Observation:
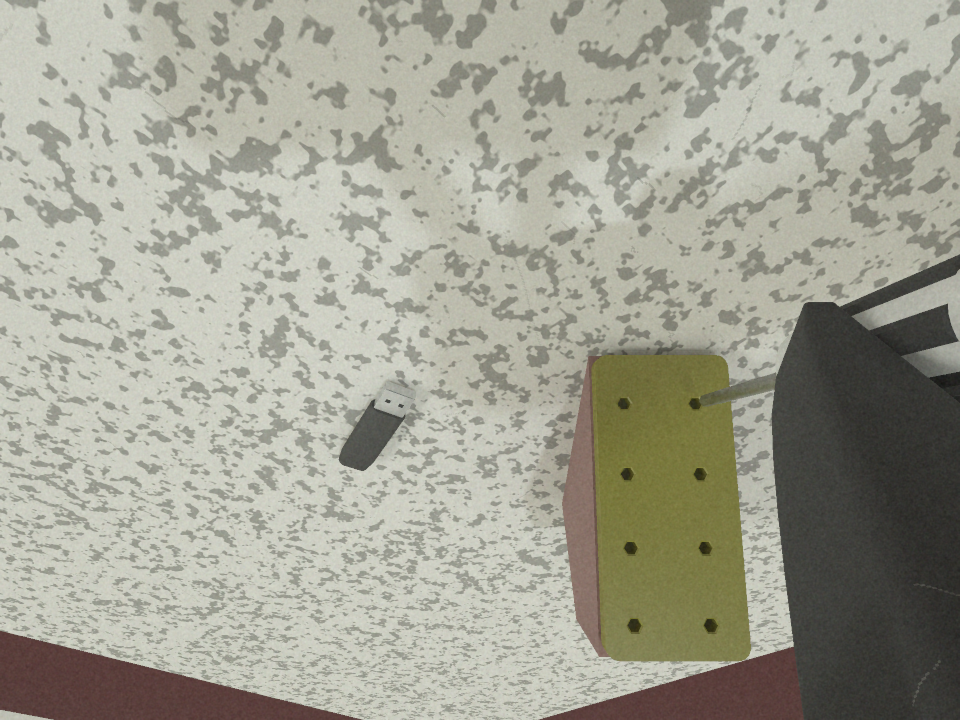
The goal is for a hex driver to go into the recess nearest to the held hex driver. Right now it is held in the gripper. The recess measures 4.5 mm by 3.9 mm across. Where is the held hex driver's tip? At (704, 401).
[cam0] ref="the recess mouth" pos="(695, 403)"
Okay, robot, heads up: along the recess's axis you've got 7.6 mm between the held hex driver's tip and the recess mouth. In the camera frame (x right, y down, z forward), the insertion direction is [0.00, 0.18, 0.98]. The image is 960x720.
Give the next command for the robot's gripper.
It's lined up and straight, so push it straight in.
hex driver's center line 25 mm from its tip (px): (739, 391)
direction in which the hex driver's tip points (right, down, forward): [0.00, 0.18, 0.98]
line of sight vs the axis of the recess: 22°
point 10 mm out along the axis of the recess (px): (707, 400)
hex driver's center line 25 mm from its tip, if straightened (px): (739, 391)
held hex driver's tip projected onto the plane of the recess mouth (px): (695, 403)
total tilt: 0°
